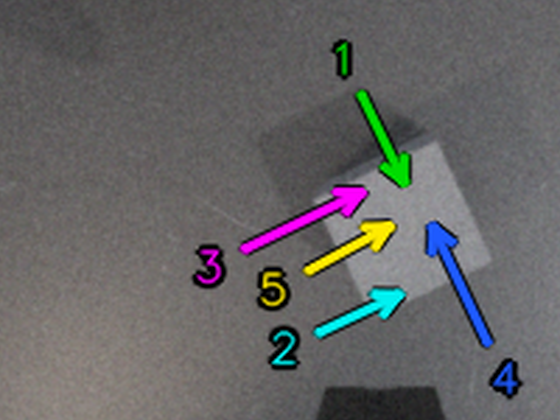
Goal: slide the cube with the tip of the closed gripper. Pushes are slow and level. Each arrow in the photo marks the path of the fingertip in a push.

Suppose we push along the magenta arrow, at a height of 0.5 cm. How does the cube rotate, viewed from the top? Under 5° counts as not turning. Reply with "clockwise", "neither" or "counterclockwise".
clockwise

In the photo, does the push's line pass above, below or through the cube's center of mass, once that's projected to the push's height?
Above it

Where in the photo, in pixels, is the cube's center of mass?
(402, 219)

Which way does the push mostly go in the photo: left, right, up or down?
right

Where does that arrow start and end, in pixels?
From (245, 249) to (361, 192)
